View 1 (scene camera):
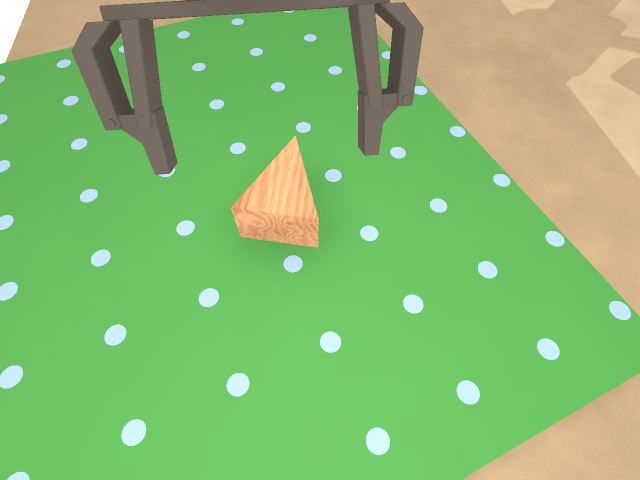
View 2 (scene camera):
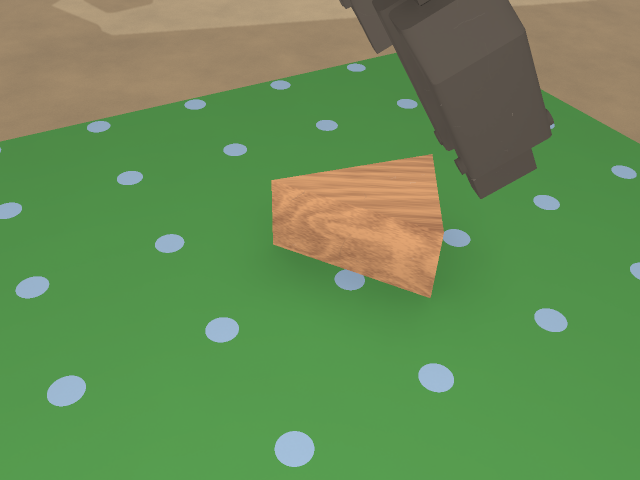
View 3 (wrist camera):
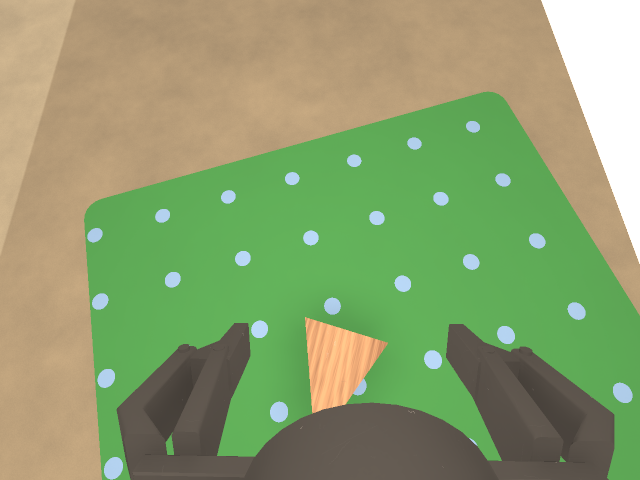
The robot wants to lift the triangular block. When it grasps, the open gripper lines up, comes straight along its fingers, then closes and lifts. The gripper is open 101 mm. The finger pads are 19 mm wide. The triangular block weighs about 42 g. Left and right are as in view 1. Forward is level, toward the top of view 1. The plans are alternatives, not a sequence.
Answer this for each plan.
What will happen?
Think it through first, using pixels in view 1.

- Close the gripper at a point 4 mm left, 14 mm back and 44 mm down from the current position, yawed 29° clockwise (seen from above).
Open fingertips: [197, 201] and [345, 253]
Their height above the table: 34 mm
Way in: clear.
The fingers overlap it by 7 mm from their tips.
They meet a corner or a slope.
That's too steep for friction to hold.
Answer: It slips out of the fingers as they lift.

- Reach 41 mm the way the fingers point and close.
Open fingertips: [191, 235] and [361, 218]
Their height above the table: 42 mm
Way in: clear.
Between the pads: nothing. They close 4 mm to the side of it.
Answer: The fingers miss it, and close on air.
